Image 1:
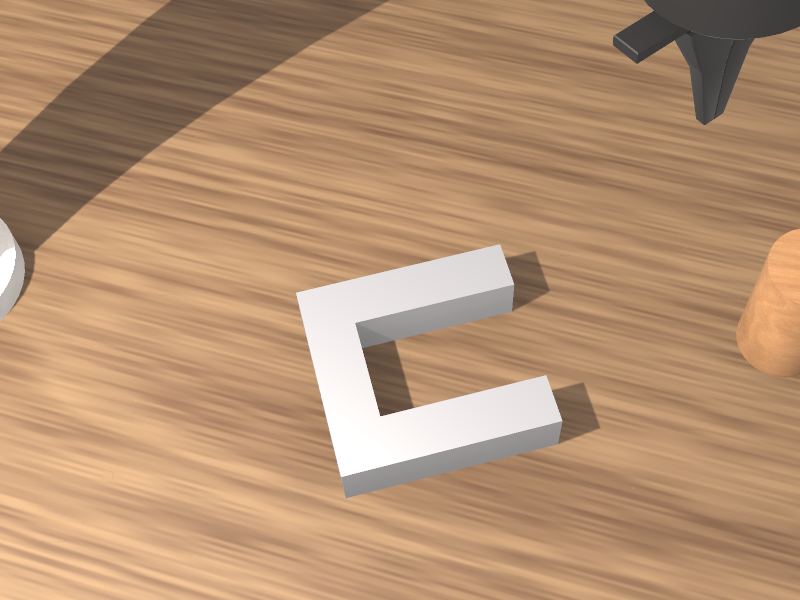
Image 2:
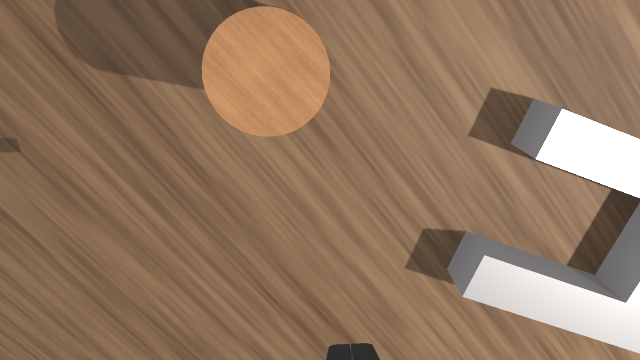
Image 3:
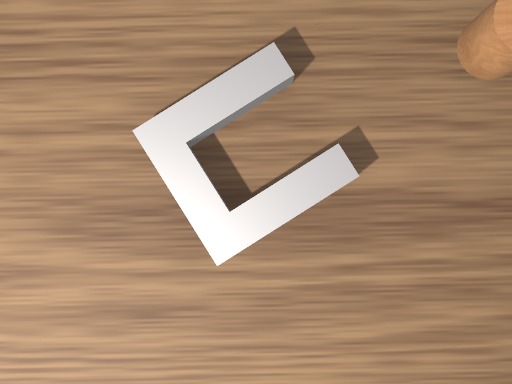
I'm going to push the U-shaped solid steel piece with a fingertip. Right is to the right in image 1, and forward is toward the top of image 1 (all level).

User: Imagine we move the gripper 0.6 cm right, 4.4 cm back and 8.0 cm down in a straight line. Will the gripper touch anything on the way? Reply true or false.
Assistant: false
